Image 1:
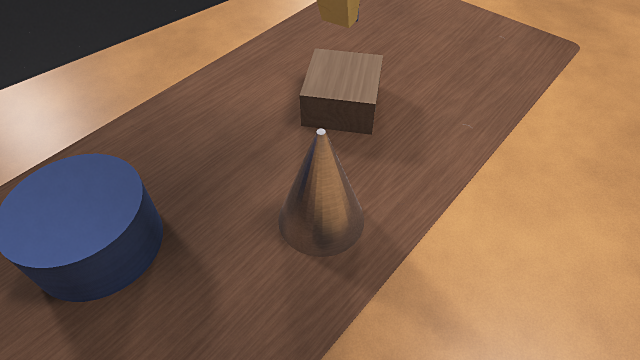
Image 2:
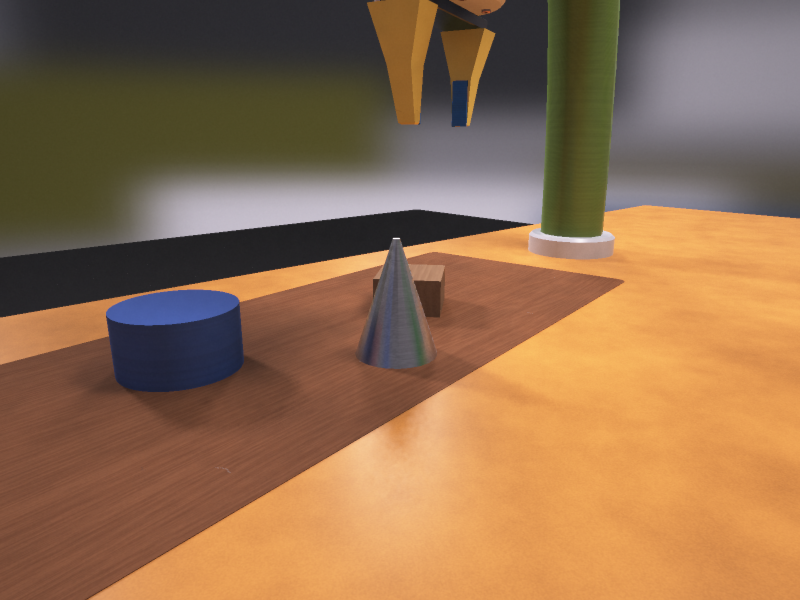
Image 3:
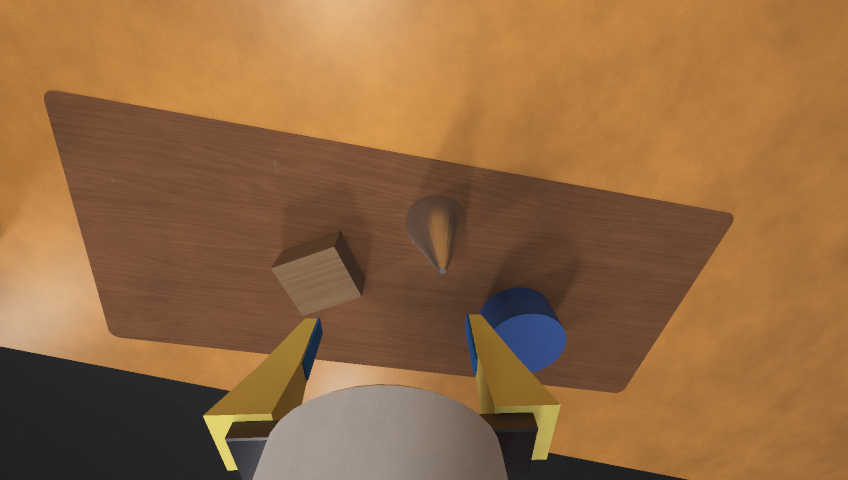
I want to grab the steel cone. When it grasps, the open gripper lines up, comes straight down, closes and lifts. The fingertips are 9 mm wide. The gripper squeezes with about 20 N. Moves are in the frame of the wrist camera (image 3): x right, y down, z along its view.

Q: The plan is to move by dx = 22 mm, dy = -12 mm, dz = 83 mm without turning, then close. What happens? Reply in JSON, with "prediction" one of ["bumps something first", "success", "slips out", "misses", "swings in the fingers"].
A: {"prediction": "misses"}
